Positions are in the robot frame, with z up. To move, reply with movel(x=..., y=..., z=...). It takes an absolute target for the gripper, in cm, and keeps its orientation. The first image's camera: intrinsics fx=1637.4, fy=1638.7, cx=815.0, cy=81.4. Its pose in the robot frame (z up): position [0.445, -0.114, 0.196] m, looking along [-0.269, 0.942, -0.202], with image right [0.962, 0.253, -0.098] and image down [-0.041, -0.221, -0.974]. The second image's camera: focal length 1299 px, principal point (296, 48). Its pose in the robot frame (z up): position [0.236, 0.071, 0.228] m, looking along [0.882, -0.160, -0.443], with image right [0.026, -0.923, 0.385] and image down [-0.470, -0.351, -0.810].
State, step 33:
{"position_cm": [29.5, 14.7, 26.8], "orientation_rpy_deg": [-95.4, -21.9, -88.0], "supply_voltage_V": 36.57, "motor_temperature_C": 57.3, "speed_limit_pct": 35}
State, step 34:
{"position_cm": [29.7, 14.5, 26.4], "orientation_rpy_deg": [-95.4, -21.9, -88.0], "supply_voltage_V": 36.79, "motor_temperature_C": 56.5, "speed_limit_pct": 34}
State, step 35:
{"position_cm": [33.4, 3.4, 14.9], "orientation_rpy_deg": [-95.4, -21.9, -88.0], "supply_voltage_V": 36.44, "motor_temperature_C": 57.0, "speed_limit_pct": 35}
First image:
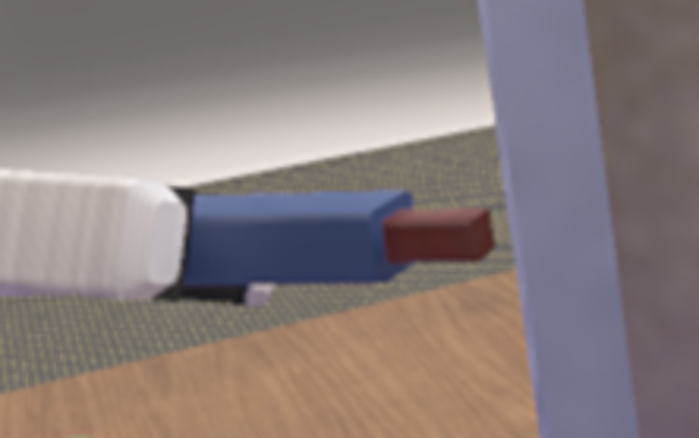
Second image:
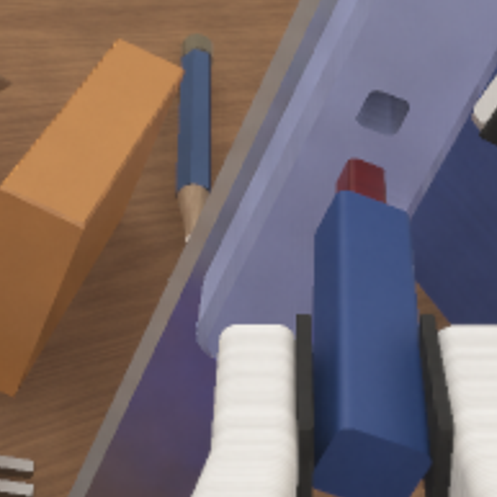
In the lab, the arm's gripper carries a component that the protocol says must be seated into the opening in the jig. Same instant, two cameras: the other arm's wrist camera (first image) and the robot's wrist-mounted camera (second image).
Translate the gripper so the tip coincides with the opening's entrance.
movel(x=34.2, y=3.3, z=15.4)

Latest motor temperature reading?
57.0 C
